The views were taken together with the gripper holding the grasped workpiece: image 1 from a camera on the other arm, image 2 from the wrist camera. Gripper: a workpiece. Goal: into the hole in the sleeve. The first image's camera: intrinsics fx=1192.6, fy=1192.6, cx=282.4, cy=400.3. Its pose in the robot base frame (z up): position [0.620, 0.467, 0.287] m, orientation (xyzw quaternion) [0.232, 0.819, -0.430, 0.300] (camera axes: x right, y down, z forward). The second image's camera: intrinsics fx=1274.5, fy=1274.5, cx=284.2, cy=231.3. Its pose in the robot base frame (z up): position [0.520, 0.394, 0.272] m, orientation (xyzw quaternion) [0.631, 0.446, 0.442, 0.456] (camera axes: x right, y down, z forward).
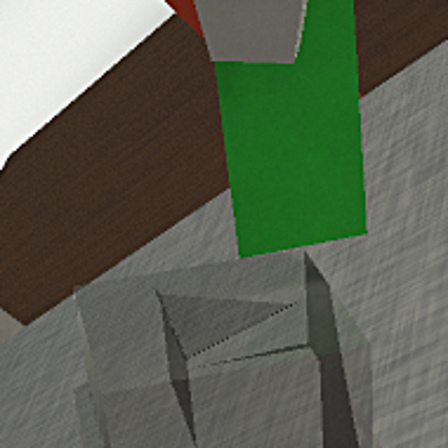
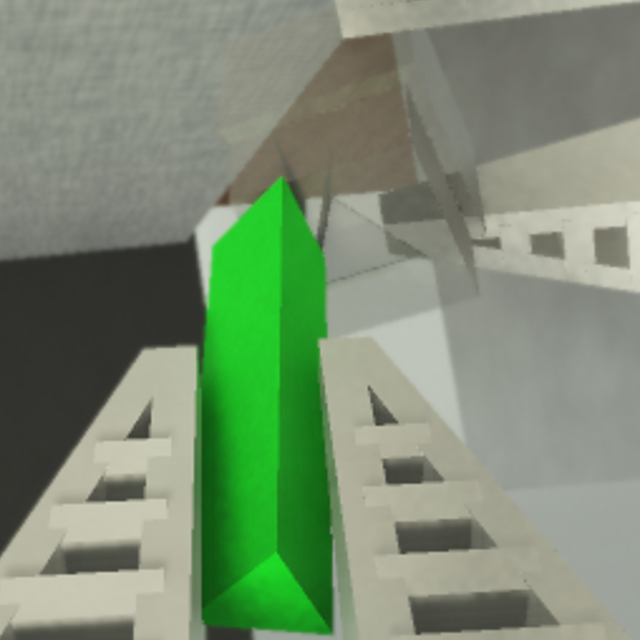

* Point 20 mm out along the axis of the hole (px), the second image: [361, 389]
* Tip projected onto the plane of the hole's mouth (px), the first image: [296, 270]
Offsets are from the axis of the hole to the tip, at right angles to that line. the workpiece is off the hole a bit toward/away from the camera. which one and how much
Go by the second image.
toward, 6 mm
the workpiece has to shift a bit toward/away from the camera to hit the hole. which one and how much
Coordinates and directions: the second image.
away, 6 mm
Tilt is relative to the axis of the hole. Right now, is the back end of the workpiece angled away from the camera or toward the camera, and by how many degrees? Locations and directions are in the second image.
Away from the camera, 2 degrees
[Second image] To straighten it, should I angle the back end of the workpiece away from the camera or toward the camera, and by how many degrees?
Toward the camera, 2 degrees
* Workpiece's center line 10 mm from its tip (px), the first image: [283, 122]
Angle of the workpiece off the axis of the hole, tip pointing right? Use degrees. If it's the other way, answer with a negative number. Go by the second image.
-1
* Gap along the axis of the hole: 4 mm
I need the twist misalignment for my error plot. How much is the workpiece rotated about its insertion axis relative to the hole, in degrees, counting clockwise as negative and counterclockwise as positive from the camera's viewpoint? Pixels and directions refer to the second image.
-31°
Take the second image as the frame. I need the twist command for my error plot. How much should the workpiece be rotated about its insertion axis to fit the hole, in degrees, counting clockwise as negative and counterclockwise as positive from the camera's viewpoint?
31°
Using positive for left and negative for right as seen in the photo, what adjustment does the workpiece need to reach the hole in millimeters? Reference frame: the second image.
-9 mm
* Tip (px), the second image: [273, 227]
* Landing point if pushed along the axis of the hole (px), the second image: [274, 203]
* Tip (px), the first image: [294, 231]
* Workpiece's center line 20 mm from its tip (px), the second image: [269, 377]
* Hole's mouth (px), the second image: [357, 250]
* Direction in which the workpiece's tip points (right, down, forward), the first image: [0.09, 0.84, 0.54]
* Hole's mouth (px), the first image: [213, 314]
